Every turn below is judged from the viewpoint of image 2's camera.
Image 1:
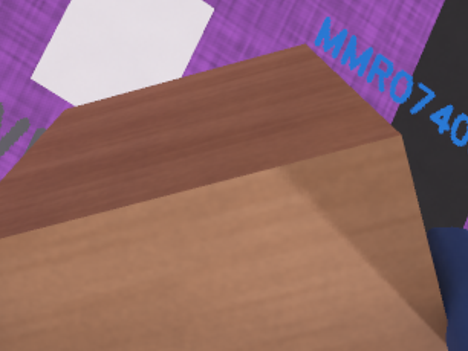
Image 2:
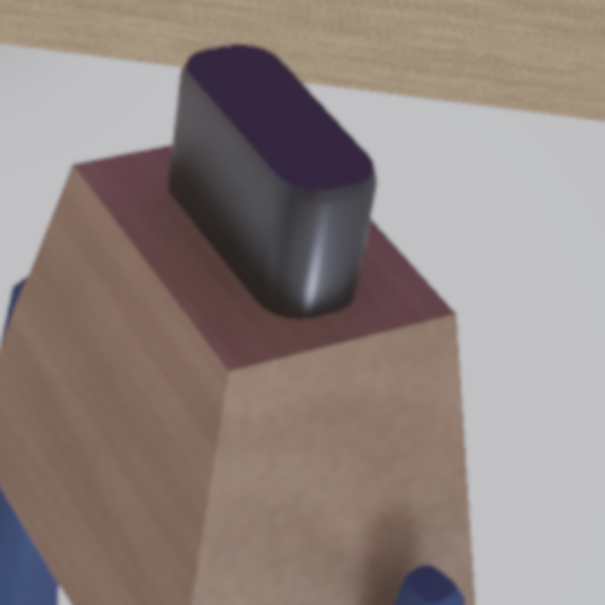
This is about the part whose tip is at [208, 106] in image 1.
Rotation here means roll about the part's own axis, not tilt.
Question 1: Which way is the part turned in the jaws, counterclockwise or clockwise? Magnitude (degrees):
clockwise, 16.3°
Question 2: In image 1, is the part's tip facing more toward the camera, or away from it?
away
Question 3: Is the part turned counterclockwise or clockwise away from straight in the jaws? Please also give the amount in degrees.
clockwise, 16.3°
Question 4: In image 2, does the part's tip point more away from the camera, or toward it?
toward
